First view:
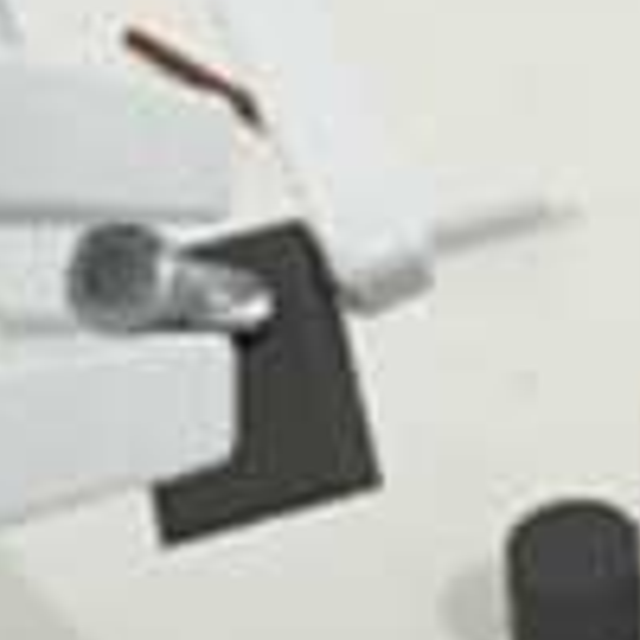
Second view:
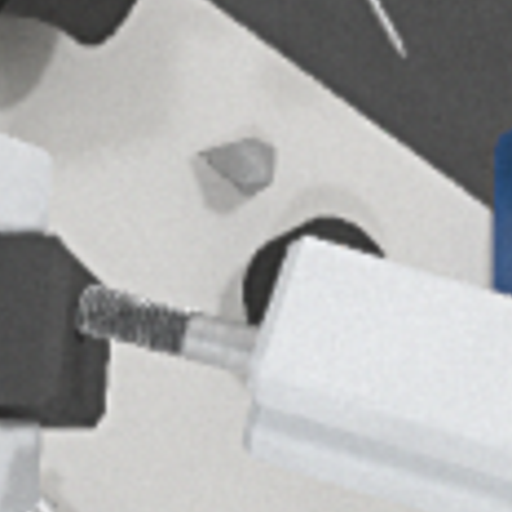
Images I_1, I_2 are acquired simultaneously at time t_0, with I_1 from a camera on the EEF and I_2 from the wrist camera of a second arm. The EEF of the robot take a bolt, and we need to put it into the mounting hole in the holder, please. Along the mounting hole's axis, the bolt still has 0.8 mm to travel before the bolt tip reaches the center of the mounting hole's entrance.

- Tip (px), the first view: [241, 303]
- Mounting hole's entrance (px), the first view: [237, 319]
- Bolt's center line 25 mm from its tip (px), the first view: [122, 279]
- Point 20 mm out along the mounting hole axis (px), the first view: [201, 301]
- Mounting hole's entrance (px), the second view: [81, 316]
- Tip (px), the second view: [85, 307]
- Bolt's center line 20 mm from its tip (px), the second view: [244, 349]
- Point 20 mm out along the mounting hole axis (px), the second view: [247, 320]
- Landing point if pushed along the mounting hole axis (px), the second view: [79, 307]
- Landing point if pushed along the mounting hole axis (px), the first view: [242, 303]
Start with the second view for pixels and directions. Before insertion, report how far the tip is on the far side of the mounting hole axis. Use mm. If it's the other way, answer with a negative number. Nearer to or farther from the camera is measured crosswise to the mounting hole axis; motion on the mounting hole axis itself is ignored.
-1.2
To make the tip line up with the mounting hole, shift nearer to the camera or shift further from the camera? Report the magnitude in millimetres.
Further, 1.2 mm
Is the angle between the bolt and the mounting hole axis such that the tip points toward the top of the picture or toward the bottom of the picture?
Up
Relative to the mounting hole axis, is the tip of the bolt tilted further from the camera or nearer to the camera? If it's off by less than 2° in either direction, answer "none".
Further
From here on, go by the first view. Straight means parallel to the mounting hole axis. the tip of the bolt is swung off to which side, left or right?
right
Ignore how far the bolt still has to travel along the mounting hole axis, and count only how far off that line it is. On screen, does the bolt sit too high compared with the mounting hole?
Yes
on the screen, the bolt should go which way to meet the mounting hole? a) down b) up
a
